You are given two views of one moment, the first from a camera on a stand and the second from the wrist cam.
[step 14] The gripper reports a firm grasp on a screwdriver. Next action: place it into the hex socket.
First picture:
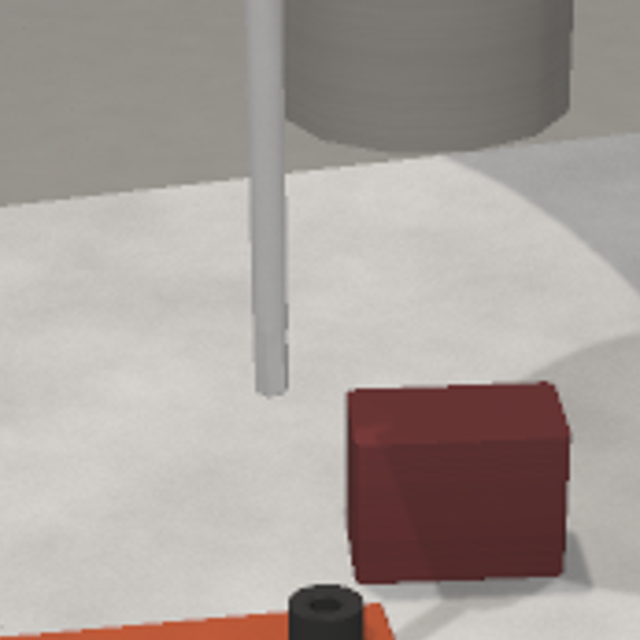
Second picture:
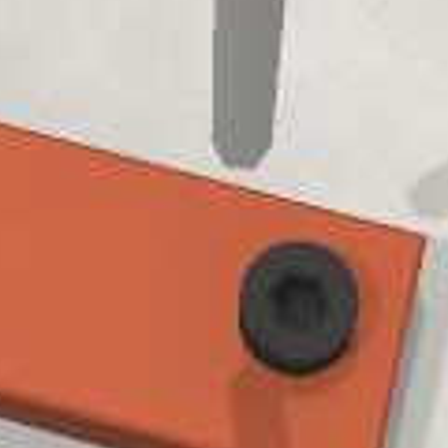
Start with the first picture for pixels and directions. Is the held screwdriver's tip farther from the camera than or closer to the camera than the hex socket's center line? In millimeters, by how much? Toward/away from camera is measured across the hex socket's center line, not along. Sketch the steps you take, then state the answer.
The first picture: tip at (271, 391), hex socket at (325, 602)
The second picture: tip at (241, 144), hex socket at (299, 299)
Let g be the gap along the axis, d the offset away from the first picture's camera, and s the offset to the right in the first picture
s ≈ -7.7 mm
In the first picture it looks 31.1 mm out along the axis: 0.87 g + 0.48 d + 0.01 s = 31.1
In the second picture it looks 11.7 mm out along the axis: 0.23 g + 0.95 d - 0.21 s = 11.7
Solving: g = 34.6 mm, d = 2.2 mm
Answer: 2.2 mm farther
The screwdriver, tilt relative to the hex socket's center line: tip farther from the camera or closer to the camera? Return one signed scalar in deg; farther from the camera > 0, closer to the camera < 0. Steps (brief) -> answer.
Tip at (271, 391)
50 mm back along its center line: (264, 51)
If it were straight, that would be at (264, 51)
The difference has a component of 0.0 px farther from the camera
At about 2.29 px/mm, that's 0.0 / 2.29 = 0.0 mm
Its top leans asin(0.0 / 50) = 0° that way
Answer: 0
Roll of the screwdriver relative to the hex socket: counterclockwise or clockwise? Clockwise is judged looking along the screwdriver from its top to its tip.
Counterclockwise
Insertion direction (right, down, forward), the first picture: [0.02, 0.82, 0.58]
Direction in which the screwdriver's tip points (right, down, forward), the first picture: [0.02, 0.82, 0.58]
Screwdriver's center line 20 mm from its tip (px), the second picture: (245, 67)
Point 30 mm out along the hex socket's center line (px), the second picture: (313, 216)
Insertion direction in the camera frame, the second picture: [0.02, 0.48, 0.88]
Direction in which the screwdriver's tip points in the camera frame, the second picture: [0.02, 0.48, 0.88]
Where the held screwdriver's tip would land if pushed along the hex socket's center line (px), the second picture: (235, 248)
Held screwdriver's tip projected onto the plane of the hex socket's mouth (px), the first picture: (276, 596)
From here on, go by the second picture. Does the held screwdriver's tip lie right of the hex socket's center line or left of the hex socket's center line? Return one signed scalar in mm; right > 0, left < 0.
-6.1
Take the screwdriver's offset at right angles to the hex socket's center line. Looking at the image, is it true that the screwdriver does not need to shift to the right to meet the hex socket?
No
